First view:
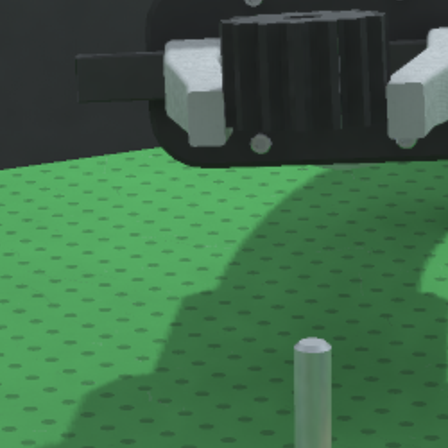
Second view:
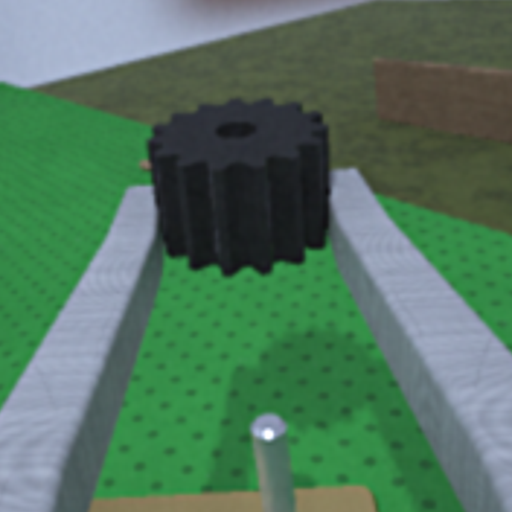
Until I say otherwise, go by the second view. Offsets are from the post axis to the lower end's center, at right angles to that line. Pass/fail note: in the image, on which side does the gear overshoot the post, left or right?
Right
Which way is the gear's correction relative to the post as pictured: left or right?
Left
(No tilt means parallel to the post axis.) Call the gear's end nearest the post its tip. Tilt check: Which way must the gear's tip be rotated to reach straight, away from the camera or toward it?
The tip must be rotated 7° toward the camera.
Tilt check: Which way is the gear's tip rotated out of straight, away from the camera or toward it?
The tip is rotated 7° away from the camera.
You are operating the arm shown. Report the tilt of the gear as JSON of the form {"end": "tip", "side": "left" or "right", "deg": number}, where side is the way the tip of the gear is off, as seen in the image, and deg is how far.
{"end": "tip", "side": "left", "deg": 2}
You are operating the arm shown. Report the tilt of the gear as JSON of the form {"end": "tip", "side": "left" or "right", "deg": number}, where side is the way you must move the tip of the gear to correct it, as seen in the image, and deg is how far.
{"end": "tip", "side": "right", "deg": 2}
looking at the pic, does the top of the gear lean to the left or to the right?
right
